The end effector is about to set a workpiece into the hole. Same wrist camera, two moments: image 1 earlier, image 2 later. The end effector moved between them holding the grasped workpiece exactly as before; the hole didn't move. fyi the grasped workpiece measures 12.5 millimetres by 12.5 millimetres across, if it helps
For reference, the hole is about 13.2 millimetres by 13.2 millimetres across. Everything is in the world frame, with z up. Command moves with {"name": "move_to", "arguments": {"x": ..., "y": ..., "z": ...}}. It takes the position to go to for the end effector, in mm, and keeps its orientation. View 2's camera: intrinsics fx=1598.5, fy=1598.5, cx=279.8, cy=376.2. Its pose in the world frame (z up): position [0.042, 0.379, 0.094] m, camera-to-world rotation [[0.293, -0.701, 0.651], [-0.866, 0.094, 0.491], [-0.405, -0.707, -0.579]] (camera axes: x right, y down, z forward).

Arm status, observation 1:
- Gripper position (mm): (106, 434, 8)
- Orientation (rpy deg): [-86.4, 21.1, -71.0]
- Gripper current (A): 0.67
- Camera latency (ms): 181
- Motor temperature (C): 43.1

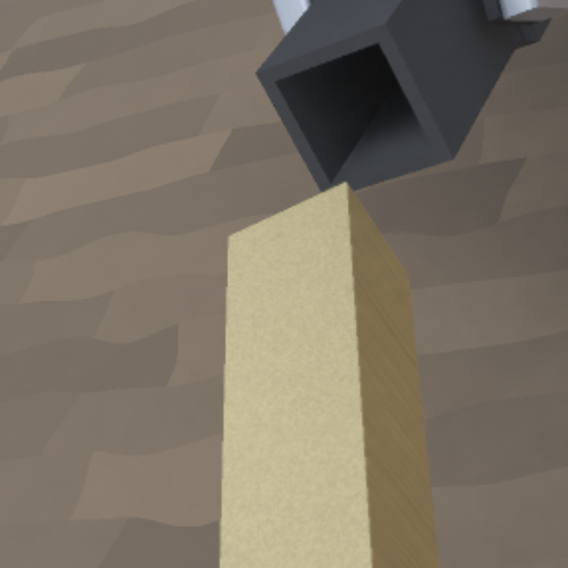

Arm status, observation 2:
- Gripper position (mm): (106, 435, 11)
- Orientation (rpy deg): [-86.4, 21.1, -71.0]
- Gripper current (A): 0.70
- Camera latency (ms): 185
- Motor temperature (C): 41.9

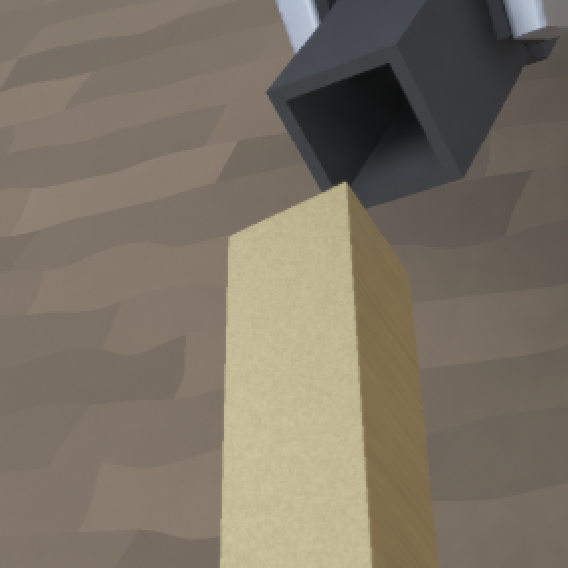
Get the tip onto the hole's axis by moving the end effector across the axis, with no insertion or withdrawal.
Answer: {"name": "move_to", "arguments": {"x": 106, "y": 439, "z": 11}}
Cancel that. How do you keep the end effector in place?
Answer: {"name": "move_to", "arguments": {"x": 106, "y": 435, "z": 11}}
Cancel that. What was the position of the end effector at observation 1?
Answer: (106, 434, 8)
